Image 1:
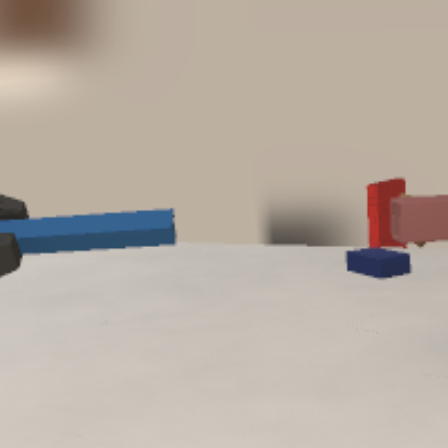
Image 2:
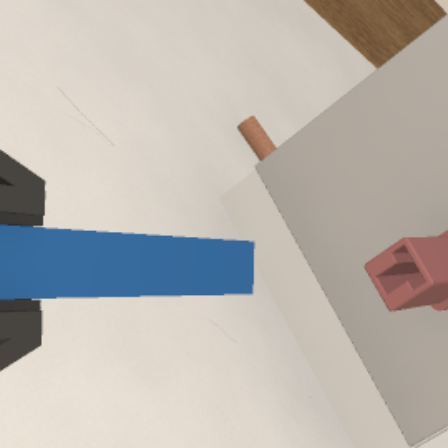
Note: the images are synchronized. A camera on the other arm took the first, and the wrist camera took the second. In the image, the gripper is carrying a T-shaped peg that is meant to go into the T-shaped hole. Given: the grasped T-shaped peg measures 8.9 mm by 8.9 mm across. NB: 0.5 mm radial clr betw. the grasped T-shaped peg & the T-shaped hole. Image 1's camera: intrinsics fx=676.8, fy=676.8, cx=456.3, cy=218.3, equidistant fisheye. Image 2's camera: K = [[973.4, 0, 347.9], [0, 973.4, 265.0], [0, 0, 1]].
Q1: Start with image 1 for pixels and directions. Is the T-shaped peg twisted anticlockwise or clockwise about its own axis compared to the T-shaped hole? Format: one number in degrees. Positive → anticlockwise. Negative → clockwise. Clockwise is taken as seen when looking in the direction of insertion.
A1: -33
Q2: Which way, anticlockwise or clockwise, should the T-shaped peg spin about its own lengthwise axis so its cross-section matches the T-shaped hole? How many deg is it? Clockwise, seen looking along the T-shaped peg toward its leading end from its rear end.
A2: anticlockwise, 33°
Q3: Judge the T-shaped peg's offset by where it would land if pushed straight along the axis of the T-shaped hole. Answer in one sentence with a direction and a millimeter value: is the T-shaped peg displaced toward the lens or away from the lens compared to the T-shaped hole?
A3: It is displaced 3.3 mm away from the lens.
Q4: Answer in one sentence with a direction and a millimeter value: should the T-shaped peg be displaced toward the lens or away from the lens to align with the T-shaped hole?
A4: It should be displaced 3.3 mm toward the lens.
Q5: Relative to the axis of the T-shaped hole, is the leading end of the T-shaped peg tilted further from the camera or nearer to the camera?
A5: nearer
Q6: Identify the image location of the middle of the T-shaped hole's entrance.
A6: (395, 220)
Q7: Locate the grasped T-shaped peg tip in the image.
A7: (174, 229)
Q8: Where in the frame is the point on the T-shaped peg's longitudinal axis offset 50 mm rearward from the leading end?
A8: (20, 239)
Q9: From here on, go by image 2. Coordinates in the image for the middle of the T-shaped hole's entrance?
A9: (397, 274)
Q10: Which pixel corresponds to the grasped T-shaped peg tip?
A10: (232, 267)
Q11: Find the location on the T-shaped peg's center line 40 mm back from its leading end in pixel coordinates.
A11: (57, 263)
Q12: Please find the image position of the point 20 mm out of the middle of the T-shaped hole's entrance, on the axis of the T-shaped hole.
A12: (359, 278)
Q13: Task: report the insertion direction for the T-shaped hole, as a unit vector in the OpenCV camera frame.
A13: [0.45, -0.03, 0.89]
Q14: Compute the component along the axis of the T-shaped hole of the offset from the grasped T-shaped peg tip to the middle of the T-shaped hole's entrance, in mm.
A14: 68.1 mm
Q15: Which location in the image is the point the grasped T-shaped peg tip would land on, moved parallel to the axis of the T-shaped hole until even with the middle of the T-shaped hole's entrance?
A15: (395, 258)
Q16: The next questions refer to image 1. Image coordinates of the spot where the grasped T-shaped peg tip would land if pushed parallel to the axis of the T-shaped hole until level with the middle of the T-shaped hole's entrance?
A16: (392, 214)
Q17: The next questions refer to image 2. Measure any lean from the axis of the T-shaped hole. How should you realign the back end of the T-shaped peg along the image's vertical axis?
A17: Tilt it down
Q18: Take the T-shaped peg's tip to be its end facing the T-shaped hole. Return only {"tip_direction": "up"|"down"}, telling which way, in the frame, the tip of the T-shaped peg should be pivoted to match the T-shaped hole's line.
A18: {"tip_direction": "up"}
